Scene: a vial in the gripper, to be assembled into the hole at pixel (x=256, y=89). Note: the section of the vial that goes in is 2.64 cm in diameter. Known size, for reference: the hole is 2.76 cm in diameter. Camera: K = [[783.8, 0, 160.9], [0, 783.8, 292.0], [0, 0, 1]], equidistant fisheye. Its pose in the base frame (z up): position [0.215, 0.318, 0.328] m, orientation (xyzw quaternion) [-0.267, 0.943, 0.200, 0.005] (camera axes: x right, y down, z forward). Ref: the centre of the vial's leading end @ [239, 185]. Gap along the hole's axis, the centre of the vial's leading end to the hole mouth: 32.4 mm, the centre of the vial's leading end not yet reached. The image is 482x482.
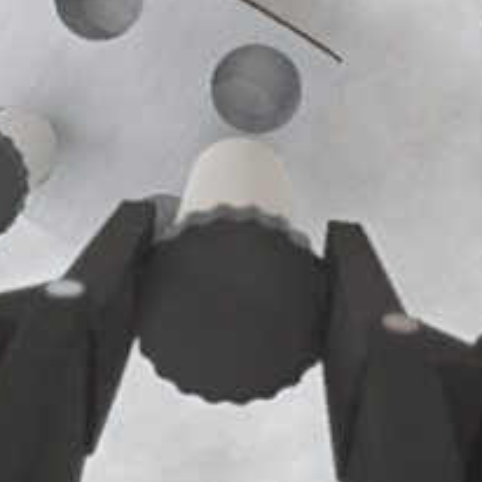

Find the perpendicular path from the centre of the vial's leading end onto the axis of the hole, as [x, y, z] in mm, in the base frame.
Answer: [7.7, -20.9, 0.0]
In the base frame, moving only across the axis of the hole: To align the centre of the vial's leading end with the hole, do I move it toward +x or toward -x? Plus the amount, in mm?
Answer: +x, 7.7 mm
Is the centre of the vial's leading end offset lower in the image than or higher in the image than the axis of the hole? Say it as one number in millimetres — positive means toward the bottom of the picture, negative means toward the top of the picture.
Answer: 21.9
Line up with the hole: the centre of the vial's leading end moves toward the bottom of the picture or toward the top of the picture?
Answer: Up
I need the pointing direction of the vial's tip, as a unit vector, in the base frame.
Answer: [0.00, 0.02, -1.00]
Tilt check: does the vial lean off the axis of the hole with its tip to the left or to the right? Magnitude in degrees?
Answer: Left, 1 degree
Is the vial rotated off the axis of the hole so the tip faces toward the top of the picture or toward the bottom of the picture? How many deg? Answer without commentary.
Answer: Down, 1 degree
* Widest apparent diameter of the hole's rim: 92 px
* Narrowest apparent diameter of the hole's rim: 90 px
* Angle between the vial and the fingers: 2 degrees
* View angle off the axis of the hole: 7 degrees
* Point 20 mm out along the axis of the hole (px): [256, 98]
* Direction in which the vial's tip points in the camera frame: [0.11, -0.36, 0.93]
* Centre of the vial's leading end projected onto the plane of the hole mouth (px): [241, 159]
